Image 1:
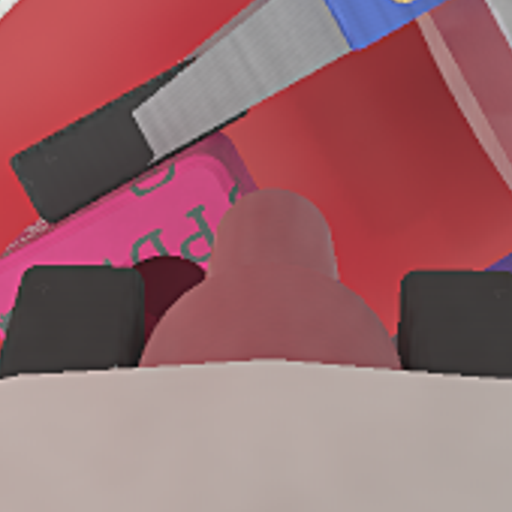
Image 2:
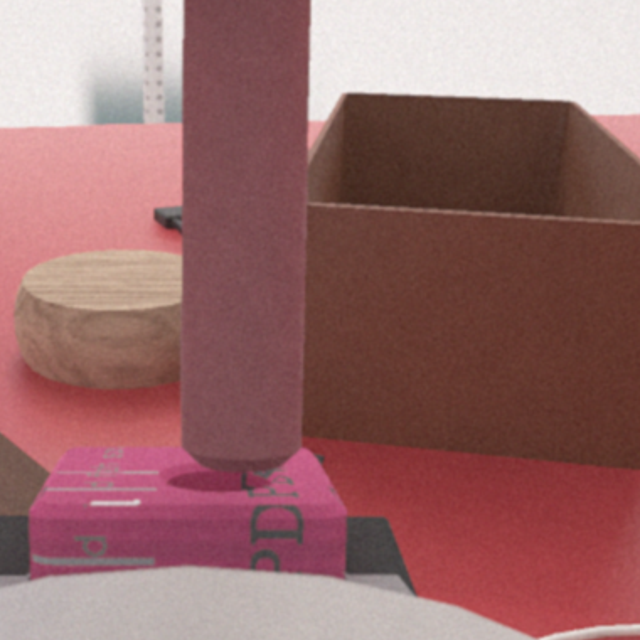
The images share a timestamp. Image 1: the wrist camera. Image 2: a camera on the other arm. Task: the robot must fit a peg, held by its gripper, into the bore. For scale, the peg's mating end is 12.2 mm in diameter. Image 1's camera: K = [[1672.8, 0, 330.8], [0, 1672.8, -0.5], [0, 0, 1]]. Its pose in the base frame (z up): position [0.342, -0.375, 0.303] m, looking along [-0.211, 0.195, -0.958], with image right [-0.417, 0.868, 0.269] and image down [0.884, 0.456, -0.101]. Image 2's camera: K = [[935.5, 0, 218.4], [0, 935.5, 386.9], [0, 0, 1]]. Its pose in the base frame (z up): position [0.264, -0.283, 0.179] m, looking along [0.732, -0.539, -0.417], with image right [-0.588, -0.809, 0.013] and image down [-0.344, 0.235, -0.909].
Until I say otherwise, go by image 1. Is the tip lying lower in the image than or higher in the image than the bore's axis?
higher

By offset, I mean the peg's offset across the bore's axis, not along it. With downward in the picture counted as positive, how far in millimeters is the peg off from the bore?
-8.3 mm
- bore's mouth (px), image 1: [165, 314]
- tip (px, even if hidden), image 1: [272, 244]
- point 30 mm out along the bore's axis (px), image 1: [142, 386]
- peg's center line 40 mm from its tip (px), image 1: [271, 330]
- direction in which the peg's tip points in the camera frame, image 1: [-0.03, -0.03, 1.00]
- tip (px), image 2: [240, 462]
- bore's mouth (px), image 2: [218, 476]
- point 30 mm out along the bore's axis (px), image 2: [221, 217]
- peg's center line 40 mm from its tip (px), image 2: [246, 54]
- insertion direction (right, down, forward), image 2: [-0.01, 0.99, 0.16]
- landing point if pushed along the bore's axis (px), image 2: [240, 510]
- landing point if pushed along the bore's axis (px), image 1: [273, 236]
